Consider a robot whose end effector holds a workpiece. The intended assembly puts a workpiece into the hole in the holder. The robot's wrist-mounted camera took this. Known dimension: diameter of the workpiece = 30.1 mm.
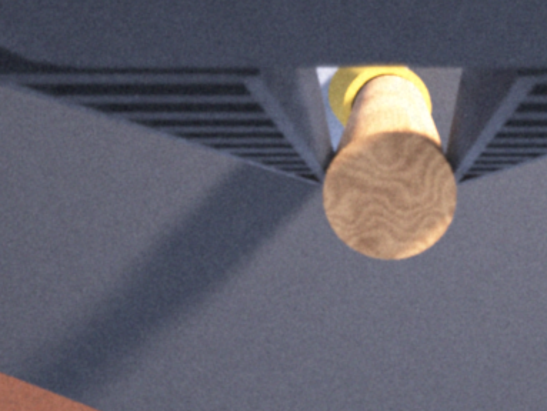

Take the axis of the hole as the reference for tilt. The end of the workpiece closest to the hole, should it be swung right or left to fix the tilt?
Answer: It should be swung left.

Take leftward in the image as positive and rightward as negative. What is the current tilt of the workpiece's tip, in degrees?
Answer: -11°
